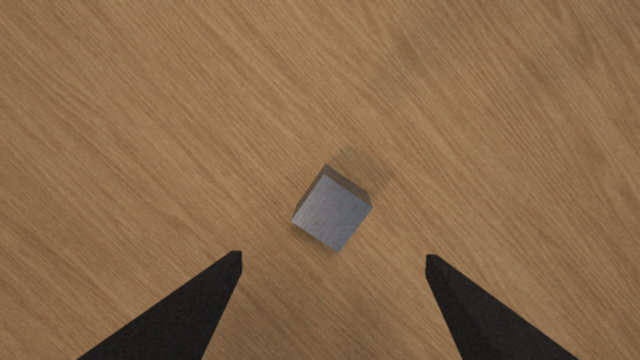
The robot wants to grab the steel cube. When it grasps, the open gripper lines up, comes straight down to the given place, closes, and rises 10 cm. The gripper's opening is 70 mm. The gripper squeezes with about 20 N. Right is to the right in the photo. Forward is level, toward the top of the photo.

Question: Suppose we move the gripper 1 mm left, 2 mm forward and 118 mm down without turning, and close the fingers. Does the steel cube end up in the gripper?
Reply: No.
